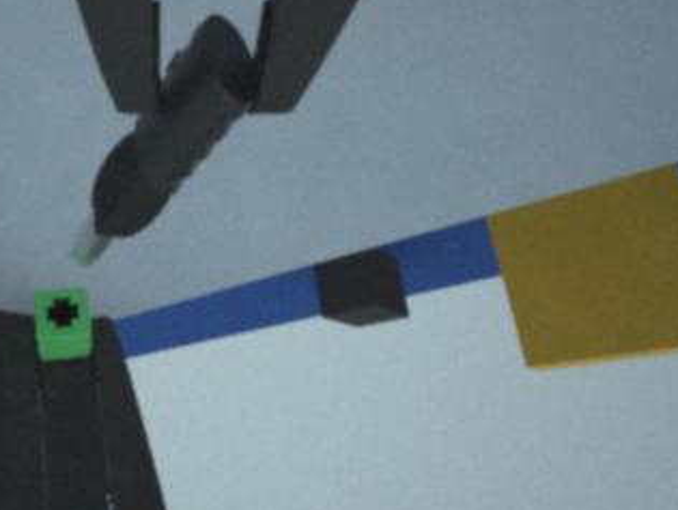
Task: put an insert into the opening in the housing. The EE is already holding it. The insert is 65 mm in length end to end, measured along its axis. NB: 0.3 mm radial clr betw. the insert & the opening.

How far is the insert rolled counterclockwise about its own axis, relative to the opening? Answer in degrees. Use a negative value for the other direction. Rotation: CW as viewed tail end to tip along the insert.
0
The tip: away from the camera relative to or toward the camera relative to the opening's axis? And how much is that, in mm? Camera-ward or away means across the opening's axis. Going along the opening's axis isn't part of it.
Away, 5.7 mm
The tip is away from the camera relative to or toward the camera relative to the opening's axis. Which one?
Away
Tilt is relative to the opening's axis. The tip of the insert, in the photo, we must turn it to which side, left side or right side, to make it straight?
right
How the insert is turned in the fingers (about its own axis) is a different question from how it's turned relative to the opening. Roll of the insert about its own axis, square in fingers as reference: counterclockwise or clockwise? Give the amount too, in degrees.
Counterclockwise, 9°
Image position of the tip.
(81, 252)
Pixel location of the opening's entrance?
(62, 312)
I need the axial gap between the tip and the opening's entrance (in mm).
23.0 mm
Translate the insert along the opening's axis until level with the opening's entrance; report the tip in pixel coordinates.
(81, 292)
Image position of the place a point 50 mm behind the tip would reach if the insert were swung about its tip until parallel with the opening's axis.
(82, 107)
